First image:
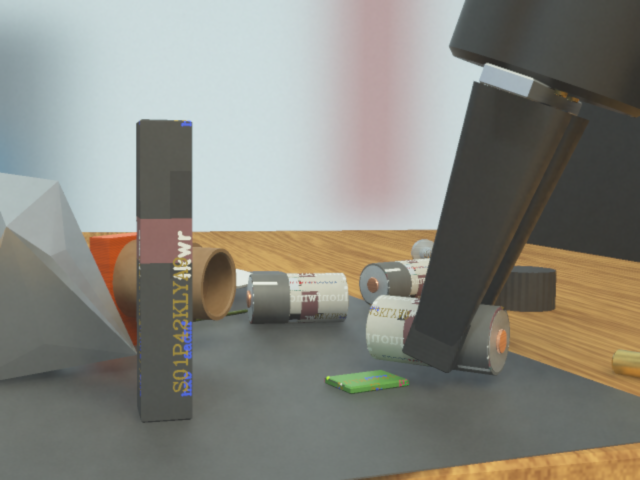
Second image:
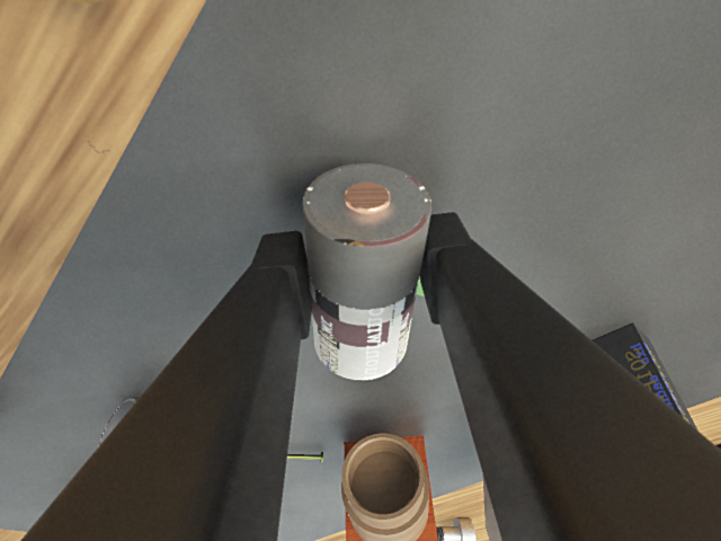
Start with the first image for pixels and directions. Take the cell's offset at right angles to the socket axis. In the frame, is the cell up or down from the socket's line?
It's down from the line in the frame.
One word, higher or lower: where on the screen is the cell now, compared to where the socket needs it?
lower
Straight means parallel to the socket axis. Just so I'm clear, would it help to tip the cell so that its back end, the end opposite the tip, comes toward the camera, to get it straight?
No
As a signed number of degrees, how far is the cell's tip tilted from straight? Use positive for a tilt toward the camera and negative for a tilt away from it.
-7°
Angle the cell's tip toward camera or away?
toward
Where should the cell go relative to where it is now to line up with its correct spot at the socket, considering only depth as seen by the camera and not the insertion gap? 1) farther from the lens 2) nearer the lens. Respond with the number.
2
